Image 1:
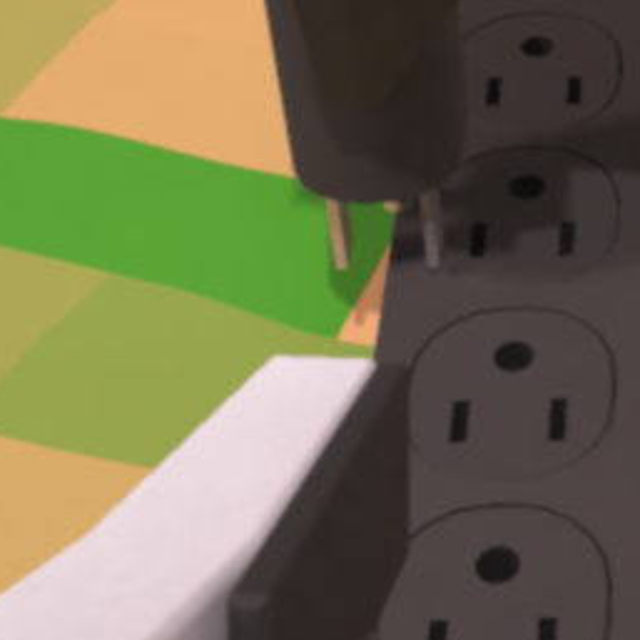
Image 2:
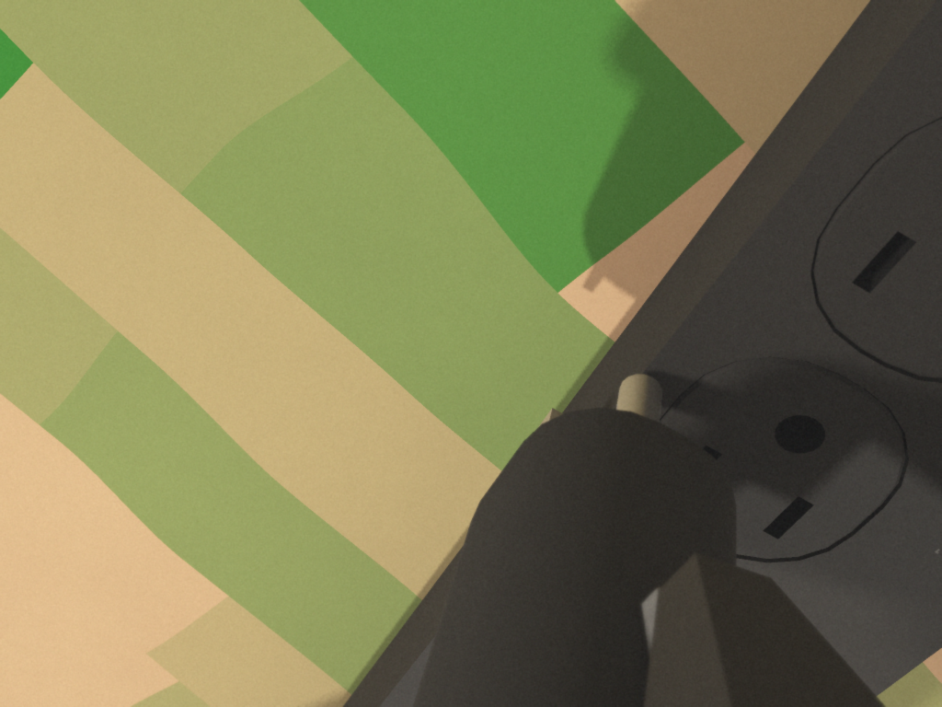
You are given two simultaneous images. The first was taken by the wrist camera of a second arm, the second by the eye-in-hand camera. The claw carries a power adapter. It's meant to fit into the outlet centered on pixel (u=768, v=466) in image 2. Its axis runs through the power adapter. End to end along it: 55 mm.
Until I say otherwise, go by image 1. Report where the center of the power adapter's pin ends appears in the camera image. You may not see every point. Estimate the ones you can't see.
(395, 230)
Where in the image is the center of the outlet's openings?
(524, 214)
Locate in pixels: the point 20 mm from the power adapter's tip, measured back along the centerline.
(380, 120)
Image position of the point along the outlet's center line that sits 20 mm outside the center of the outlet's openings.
(515, 110)
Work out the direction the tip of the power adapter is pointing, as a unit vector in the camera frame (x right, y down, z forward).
[-0.01, 0.80, 0.59]
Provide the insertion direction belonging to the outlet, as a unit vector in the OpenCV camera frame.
[-0.01, 0.78, 0.63]
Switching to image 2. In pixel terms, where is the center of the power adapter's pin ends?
(613, 423)
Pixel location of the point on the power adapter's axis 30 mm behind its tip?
(583, 611)
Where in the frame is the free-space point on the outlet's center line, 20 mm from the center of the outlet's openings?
(768, 593)
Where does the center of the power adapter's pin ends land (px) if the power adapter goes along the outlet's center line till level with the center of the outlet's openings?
(615, 416)
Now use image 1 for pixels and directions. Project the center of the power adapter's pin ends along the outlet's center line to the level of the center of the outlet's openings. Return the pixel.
(396, 237)
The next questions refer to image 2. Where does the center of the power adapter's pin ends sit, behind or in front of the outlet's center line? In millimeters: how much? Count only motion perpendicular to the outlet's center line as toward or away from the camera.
In front, 5.0 mm
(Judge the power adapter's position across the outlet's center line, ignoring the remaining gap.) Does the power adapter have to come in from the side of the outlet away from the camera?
No
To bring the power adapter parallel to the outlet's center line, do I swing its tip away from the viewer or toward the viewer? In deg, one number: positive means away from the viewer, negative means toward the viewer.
-2
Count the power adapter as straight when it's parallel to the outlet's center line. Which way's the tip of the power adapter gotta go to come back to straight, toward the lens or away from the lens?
Toward
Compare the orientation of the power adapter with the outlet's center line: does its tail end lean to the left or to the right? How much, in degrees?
Right, 1 degree
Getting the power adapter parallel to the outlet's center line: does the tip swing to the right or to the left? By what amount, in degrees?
Right, 1 degree
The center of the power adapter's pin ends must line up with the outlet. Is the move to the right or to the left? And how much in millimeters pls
Right, 18.0 mm
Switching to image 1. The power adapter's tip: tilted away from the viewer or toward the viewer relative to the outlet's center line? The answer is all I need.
Toward
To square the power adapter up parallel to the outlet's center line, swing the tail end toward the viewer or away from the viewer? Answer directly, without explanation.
Toward
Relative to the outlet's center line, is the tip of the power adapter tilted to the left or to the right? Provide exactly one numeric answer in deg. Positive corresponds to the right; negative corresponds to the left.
0
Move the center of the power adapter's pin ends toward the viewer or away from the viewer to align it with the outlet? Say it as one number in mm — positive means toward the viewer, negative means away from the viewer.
-1.4
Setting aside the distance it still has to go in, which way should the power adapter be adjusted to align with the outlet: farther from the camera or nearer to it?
Farther
